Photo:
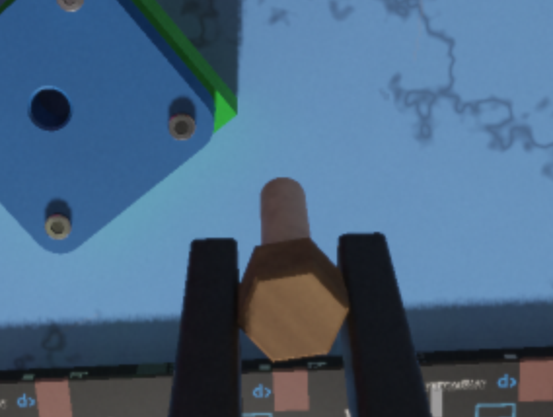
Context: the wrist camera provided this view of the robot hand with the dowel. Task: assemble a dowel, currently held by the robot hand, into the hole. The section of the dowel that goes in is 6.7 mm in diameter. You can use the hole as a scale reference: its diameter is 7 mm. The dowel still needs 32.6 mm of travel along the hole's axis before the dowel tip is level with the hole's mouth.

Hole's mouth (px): (49,108)
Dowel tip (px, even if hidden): (282,196)
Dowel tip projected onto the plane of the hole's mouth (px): (276,136)
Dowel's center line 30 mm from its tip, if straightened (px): (290,274)
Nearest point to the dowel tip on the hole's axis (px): (12,162)

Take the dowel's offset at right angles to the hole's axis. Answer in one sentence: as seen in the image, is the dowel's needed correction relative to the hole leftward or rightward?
Its needed correction is leftward.

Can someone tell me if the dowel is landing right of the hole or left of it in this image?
It's landing right of it.

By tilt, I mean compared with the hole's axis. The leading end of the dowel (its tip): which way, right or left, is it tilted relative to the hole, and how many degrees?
Left, 2°

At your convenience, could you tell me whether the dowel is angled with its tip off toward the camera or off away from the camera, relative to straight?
Toward

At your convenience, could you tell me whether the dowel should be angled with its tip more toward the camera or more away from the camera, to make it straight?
Away
